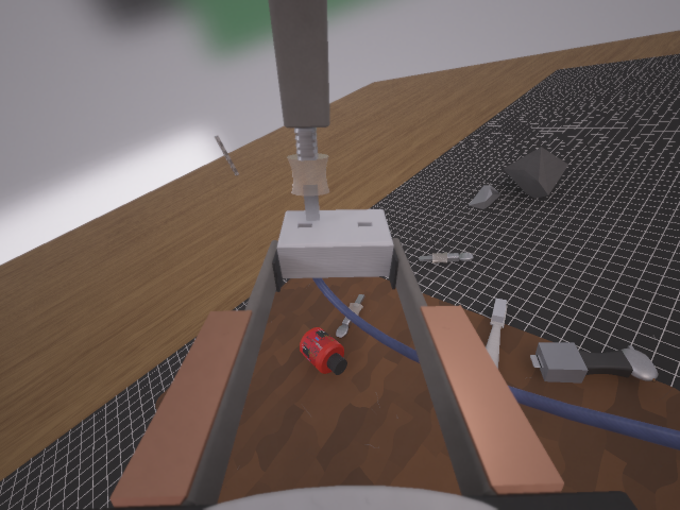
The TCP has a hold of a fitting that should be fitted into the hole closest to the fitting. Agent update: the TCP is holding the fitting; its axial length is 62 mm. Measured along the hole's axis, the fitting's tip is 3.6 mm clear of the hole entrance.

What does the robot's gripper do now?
Move the fitting 5 mm to the left. Then guide it straight in.

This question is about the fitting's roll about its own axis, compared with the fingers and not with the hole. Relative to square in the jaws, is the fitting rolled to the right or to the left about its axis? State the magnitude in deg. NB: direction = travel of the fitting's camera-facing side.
Hard to tell from this view: somewhere between 19.0° left and 16.0° right. A closer look or another angle would help.

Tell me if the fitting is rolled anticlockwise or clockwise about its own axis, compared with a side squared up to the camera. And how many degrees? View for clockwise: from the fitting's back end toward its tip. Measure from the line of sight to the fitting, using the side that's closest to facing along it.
Can't tell exactly from this view: somewhere between 26.0° clockwise and 9.0° anticlockwise. A closer look or another angle would help.
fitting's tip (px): (313, 219)
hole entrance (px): (304, 225)
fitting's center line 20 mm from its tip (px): (310, 183)
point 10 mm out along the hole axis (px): (303, 208)
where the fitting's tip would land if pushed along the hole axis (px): (313, 224)
